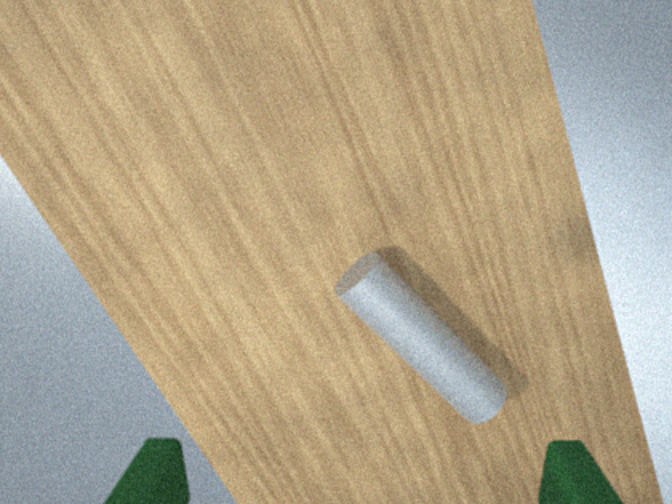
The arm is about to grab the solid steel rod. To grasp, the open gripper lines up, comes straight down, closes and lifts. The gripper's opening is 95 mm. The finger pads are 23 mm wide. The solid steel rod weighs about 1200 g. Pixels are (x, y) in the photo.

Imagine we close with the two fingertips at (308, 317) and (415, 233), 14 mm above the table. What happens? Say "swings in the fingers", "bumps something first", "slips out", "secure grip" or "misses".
swings in the fingers
